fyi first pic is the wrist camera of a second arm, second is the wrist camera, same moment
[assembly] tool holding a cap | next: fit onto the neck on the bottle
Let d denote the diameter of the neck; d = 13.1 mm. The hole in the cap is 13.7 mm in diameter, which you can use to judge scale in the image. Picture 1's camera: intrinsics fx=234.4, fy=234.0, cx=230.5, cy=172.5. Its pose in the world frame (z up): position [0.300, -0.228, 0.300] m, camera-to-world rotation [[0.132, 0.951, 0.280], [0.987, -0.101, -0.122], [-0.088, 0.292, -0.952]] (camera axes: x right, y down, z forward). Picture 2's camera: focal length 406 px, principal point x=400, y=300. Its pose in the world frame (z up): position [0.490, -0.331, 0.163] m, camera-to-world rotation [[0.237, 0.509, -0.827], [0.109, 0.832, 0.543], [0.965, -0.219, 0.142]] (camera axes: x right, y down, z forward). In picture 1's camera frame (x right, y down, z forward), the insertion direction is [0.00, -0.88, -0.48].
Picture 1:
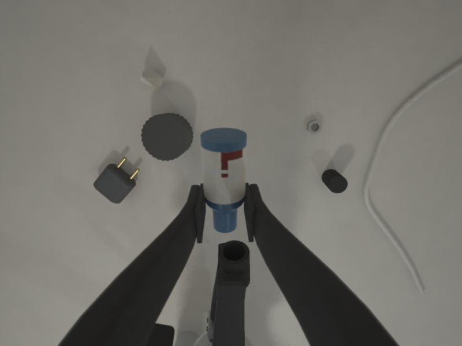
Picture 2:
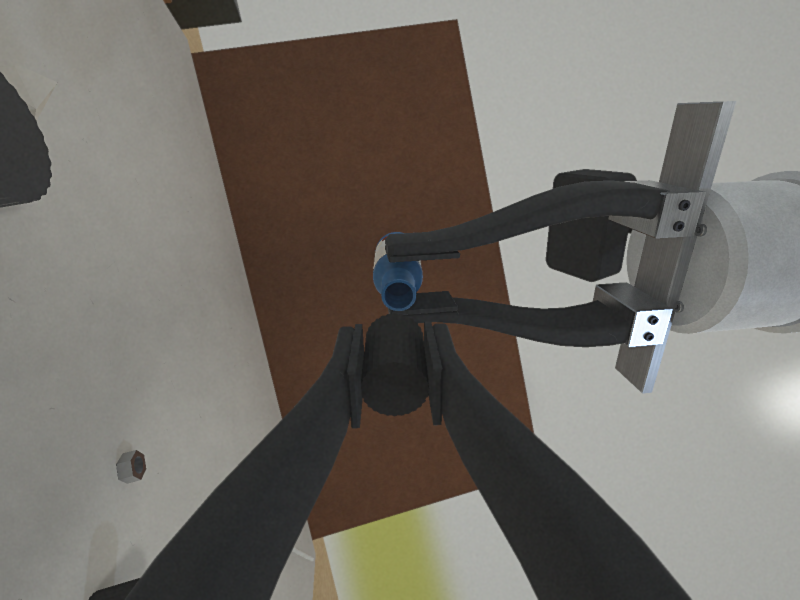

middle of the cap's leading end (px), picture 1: x=234, y=251
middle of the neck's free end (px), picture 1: x=225, y=225
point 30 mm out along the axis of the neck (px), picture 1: x=225, y=262
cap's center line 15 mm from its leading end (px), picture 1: x=235, y=268
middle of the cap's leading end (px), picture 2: x=394, y=338
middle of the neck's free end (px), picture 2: x=398, y=295
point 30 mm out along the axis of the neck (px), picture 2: x=400, y=335
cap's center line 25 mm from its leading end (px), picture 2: x=394, y=388
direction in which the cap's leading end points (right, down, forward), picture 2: [-0.01, -0.46, 0.89]
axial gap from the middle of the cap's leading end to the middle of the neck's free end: 22.7 mm
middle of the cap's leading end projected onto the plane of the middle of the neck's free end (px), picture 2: x=394, y=308
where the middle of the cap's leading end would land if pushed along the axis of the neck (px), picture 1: x=234, y=222

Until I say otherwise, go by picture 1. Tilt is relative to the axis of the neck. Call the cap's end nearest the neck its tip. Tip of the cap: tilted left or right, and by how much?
Left by 3.1°

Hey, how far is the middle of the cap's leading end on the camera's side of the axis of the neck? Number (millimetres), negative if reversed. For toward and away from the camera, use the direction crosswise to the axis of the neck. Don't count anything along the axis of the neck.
-2.0

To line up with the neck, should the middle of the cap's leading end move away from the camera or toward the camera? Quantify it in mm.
toward, 2.0 mm
